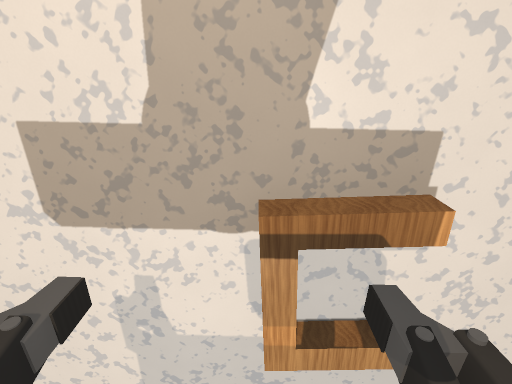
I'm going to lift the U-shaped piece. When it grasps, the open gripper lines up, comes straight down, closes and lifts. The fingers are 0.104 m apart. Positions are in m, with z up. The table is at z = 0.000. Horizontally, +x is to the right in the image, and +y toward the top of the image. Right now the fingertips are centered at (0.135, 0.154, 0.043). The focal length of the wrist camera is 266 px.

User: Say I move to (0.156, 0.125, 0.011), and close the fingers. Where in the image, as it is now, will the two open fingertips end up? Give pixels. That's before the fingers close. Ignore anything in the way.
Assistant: (177, 289) and (374, 294)

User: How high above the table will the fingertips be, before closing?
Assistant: 0.011 m

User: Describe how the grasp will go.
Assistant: It's held firmly, and lifts cleanly.

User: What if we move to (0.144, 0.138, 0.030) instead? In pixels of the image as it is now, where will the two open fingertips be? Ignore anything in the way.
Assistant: (134, 297) and (369, 303)

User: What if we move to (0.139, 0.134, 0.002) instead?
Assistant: (150, 264) and (339, 269)
